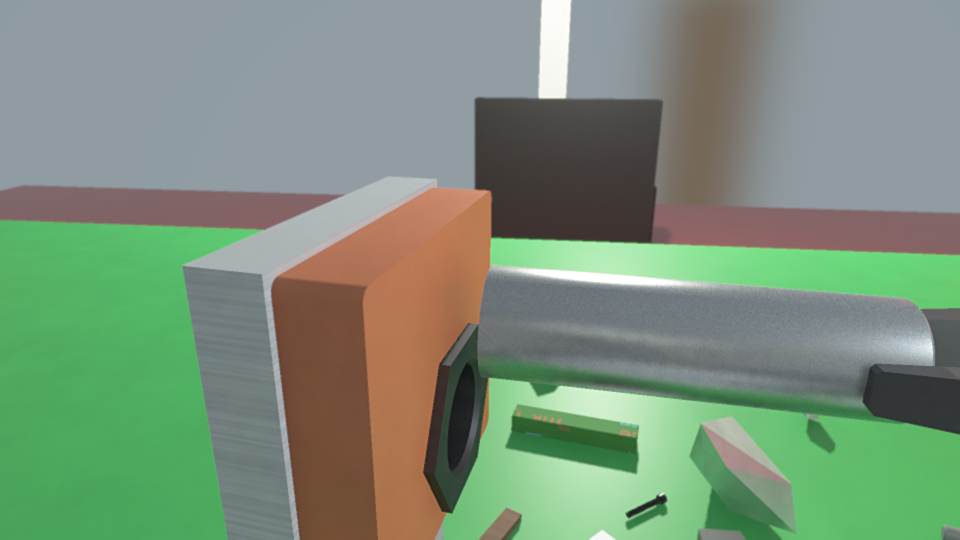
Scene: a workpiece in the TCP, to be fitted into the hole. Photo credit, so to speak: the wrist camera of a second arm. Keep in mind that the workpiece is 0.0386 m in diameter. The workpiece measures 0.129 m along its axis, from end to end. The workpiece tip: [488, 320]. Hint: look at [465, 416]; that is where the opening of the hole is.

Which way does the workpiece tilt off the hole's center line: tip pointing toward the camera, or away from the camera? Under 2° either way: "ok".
Toward
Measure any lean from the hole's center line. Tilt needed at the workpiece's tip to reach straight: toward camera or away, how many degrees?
Away, 4°
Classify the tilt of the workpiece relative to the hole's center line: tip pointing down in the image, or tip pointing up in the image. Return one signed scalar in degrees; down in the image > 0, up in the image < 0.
1
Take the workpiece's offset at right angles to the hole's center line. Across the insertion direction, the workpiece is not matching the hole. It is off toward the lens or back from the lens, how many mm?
Toward the lens, 19 mm.
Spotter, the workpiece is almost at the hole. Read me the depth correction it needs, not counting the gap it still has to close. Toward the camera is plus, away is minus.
-19 mm
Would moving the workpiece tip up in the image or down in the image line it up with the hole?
Down
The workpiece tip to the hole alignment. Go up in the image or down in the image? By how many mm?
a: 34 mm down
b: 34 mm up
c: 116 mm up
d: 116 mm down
a
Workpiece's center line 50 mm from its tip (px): [637, 335]
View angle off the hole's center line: 76°
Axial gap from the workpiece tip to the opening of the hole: 8 mm
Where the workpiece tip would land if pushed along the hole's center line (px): [465, 318]
